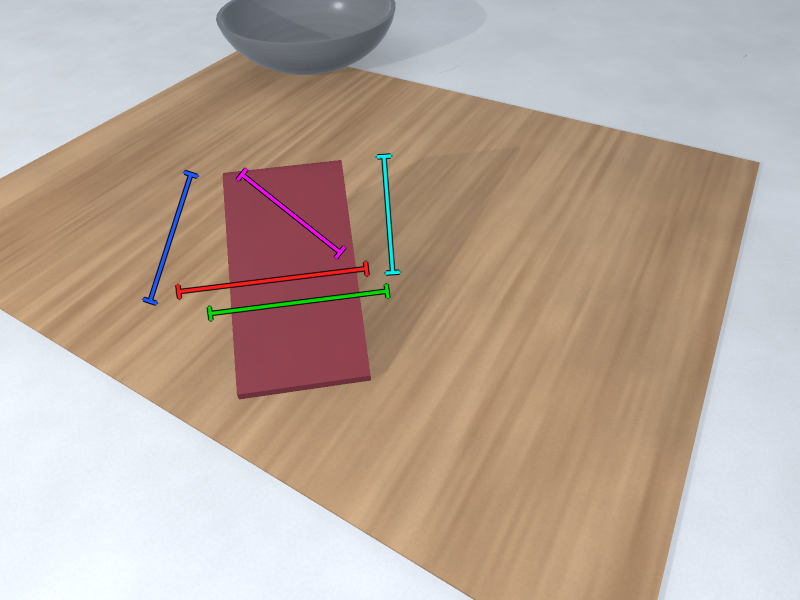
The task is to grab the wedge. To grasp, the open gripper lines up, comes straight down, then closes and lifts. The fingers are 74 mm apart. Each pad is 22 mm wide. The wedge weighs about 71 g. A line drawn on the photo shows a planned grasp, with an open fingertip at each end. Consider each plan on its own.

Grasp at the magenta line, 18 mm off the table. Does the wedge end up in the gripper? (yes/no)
no

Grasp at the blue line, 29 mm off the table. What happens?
The fingers miss it, and close on air.

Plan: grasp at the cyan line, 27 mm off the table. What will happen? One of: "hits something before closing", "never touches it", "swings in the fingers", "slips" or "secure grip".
never touches it
